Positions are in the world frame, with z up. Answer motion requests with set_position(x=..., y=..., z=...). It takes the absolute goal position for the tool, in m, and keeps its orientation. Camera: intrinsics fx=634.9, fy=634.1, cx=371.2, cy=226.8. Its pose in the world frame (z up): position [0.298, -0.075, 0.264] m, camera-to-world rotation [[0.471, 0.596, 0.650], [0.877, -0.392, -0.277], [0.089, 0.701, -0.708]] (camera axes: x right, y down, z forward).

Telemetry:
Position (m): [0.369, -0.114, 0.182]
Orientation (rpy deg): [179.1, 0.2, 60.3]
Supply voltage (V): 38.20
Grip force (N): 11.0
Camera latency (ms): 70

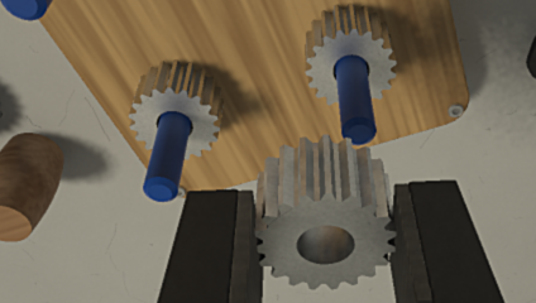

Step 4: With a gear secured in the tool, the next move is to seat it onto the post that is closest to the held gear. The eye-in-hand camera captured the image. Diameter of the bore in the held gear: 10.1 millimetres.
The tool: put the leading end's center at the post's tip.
set_position(x=0.384, y=-0.112, z=0.149)
